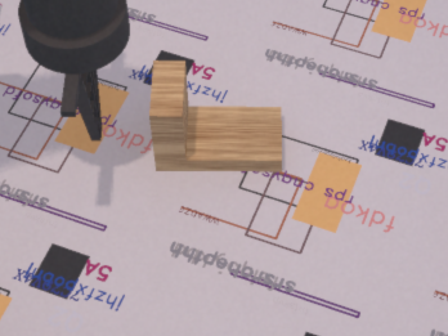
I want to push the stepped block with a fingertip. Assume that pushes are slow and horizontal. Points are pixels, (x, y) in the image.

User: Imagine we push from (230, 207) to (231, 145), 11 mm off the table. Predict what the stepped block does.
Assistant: It slides, and turns counterclockwise by about 25° (seen from above).
